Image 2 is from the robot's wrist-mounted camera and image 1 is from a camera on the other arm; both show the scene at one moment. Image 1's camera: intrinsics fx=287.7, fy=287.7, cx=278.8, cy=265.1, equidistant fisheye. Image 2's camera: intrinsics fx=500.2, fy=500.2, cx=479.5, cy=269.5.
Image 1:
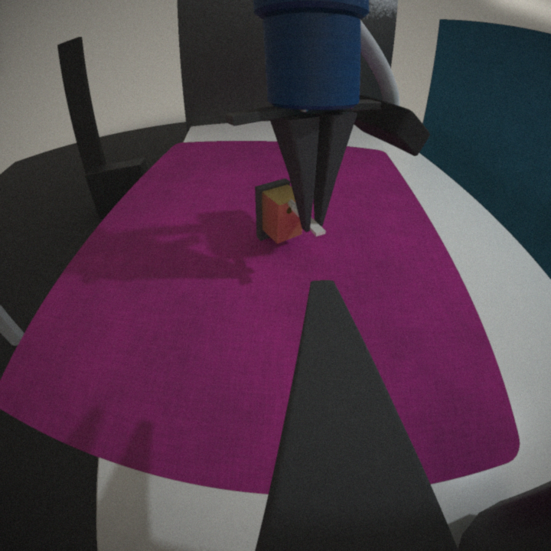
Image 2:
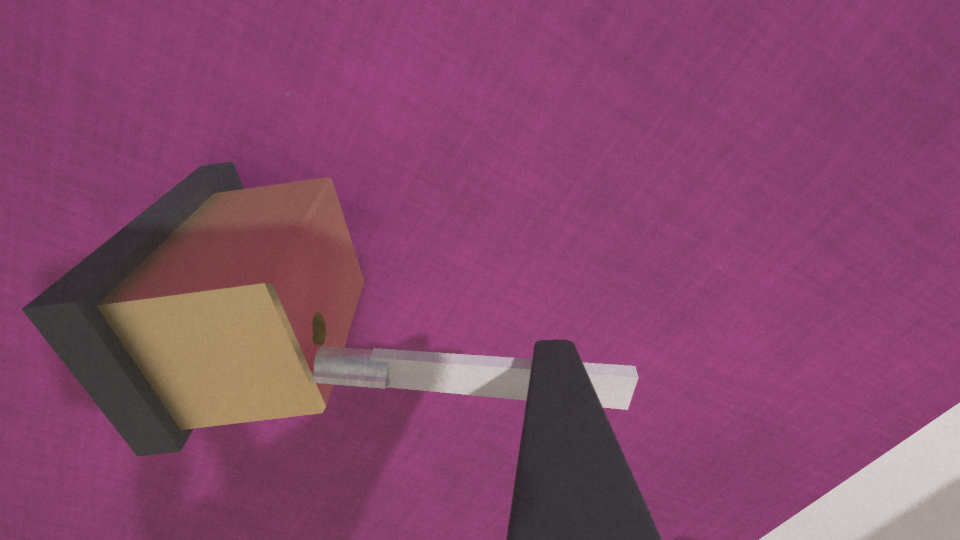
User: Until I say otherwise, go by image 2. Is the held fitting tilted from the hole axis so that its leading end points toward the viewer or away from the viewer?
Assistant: toward

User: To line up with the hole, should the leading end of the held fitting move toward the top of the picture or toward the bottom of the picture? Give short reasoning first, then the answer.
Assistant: Leading end at (319, 362), hole at (319, 328)
Gap along the axis ≈ 2.1 mm
Pushed straight in, it lands at (307, 364)
Its miss has a component of 34.0 px toward the bottom of the picture
Scale that way ≈ 5.51 px/mm
Offset = 34.0 / 5.51 = 6.2 mm
=> up

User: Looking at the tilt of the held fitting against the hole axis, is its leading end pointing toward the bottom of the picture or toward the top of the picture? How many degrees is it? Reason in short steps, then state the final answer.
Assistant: Leading end at (319, 362)
50 mm back along its center line: (605, 386)
If it were straight, that would be at (606, 327)
The difference has a component of 60.1 px toward the bottom of the picture
At about 5.92 px/mm, that's 60.1 / 5.92 = 10.2 mm
Its rear end leans asin(10.2 / 50) = 12° that way, so its leading end points toward the top of the picture
=> up, 12°

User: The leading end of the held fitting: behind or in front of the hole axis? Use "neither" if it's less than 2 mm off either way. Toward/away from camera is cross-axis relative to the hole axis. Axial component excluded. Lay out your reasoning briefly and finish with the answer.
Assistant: Image 2: leading end at (319, 362), hole at (319, 328)
Image 1: leading end at (290, 203), hole at (289, 210)
Let g be the gap along the axis, d the offset away from image 2's camera, and s the offset downward in image 2
s ≈ 6.2 mm
In image 2 it looks -0.6 mm out along the axis: 0.93 g + 0.36 d - 0.01 s = -0.6
In image 1 it looks -5.9 mm across the axis (down is positive): 0.99 d + 0.14 s = -5.9
Solving: g = 2.1 mm, d = -6.8 mm
=> in front
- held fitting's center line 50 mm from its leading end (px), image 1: (317, 230)
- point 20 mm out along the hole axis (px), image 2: (423, 315)
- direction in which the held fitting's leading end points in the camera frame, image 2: [-1.00, -0.08, 0.02]
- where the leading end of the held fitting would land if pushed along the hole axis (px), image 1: (289, 202)

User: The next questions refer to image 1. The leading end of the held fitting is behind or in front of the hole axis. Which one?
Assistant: in front

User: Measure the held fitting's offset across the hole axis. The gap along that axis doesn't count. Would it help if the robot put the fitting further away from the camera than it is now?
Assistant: Yes
